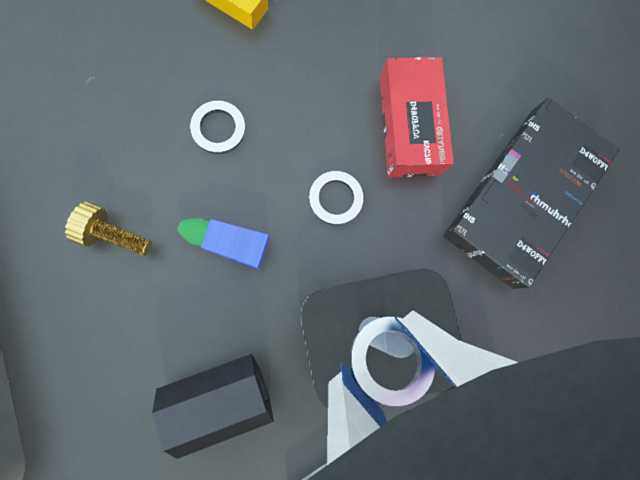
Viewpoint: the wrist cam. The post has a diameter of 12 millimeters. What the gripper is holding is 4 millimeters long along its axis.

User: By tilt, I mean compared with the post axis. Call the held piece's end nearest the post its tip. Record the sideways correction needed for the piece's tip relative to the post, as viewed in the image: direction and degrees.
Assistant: Right, 5°

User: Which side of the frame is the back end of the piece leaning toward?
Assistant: Right

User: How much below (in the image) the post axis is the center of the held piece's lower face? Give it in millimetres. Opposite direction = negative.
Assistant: 7

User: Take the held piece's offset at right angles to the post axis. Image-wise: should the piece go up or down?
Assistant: Up

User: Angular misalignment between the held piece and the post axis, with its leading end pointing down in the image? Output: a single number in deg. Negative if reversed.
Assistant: 11

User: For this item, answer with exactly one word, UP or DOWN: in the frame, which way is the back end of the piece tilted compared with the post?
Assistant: UP
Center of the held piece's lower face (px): (390, 361)
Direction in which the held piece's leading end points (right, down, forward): [-0.15, 0.34, 0.93]
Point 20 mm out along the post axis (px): (418, 344)
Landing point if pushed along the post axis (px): (388, 360)
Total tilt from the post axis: 12°
